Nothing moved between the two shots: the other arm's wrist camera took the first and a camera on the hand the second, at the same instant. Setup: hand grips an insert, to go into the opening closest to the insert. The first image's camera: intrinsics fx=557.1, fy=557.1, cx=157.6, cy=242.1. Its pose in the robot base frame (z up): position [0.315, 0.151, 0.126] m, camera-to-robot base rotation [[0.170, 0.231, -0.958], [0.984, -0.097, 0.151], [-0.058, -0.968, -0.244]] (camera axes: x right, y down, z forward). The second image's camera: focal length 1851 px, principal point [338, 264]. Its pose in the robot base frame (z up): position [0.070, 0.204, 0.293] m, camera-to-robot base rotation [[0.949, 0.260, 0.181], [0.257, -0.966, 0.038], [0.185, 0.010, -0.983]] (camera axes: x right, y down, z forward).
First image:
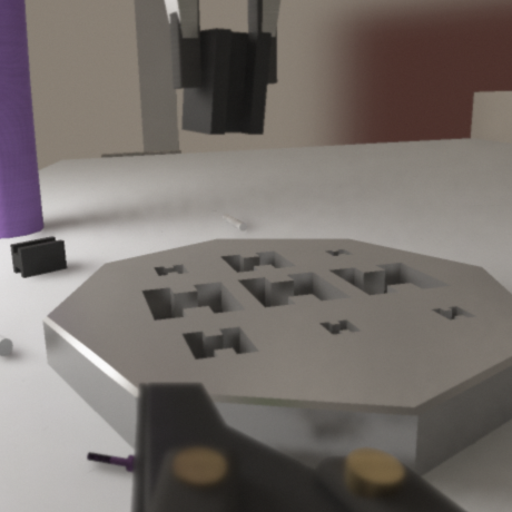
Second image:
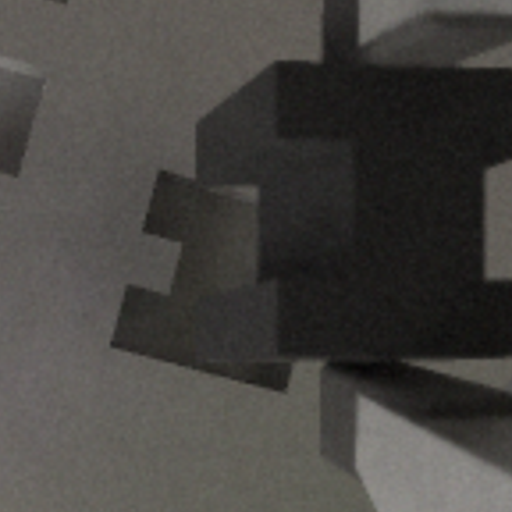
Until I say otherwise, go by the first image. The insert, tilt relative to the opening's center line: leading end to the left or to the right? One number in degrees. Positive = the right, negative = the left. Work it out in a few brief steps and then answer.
Leading end at [221, 132]
30 mm back along its center line: [226, 51]
If it were straight, that would be at [219, 51]
The difference has a component of 7.4 px to the right
At about 2.66 px/mm, that's 7.4 / 2.66 = 2.8 mm
Its tail end leans asin(2.8 / 30) = 5° that way, so its leading end points to the left
Answer: -5

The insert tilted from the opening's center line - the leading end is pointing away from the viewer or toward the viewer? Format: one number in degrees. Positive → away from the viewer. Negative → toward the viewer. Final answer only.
1

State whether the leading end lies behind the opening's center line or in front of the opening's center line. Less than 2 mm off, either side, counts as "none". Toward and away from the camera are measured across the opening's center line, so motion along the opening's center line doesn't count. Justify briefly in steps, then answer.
Leading end at [221, 132], opening at [218, 342]
Gap along the axis ≈ 87.2 mm
Pushed straight in, it lands at [227, 337]
Its miss has a component of 4.4 px away from the viewer
Scale that way ≈ 0.97 px/mm
Offset = 4.4 / 0.97 = 4.5 mm
Answer: behind

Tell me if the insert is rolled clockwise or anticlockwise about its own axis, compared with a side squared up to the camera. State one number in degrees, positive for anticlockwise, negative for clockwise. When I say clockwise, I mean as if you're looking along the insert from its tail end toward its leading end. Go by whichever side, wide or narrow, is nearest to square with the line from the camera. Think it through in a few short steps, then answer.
Across its leading end, its midline runs from [195, 132] to [246, 131]
Square to the camera, that would run from [191, 130] to [251, 133]
So it's rolled about 31° anticlockwise
Answer: 31

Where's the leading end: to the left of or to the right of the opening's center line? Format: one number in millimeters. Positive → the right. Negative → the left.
3.8

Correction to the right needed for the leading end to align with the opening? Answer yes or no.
no

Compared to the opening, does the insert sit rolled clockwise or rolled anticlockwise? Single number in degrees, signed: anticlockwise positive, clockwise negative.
15

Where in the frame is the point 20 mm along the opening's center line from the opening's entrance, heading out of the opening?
[217, 297]

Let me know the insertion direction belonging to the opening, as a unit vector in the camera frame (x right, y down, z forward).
[0.06, 0.97, 0.24]

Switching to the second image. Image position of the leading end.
[312, 243]

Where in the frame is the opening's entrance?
[222, 282]

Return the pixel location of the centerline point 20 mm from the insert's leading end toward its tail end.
[365, 227]

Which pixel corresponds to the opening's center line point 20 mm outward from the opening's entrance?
[241, 285]

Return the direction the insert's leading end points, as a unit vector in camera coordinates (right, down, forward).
[-0.25, 0.06, 0.97]

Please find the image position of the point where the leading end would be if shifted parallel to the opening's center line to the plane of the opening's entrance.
[209, 244]
